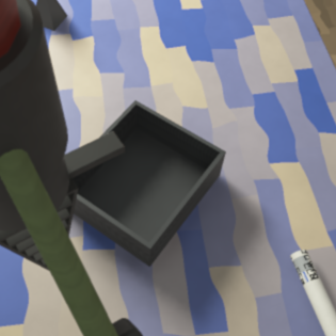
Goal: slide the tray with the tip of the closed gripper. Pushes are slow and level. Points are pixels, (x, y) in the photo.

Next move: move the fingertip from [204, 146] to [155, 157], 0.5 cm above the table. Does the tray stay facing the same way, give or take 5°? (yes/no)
no
